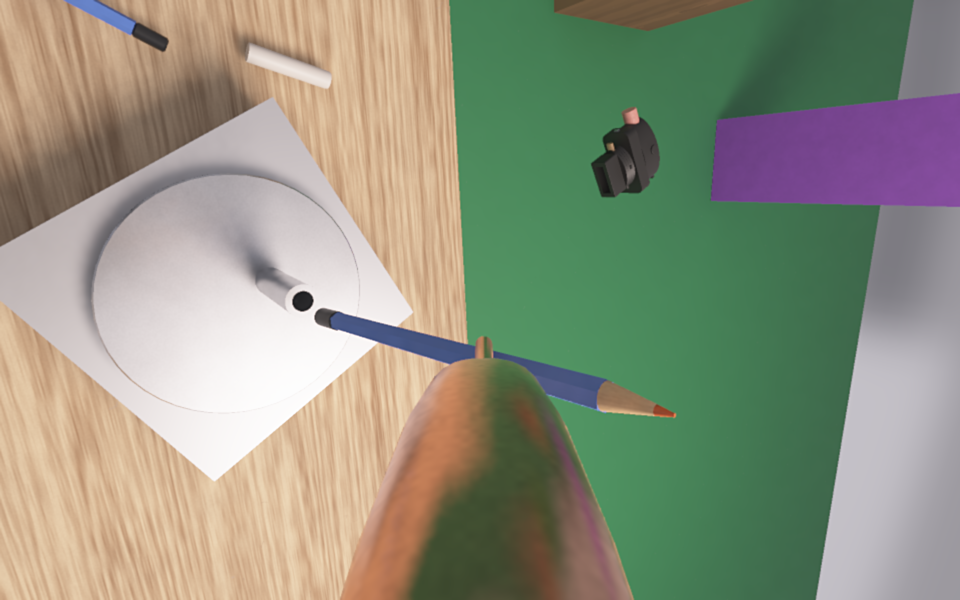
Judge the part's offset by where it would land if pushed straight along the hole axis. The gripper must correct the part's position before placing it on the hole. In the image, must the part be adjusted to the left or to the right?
To the left
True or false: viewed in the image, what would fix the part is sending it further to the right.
False
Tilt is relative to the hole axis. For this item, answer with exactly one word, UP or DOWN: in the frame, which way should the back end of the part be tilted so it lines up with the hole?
DOWN
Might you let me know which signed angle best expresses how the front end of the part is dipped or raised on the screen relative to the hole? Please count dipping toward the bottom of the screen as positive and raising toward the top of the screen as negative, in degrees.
+4°
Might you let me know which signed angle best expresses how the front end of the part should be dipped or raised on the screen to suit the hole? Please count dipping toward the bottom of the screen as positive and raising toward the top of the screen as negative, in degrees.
-4°
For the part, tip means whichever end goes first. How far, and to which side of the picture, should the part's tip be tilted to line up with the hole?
7° to the right
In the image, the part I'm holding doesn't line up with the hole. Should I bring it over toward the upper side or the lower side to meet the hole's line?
upper
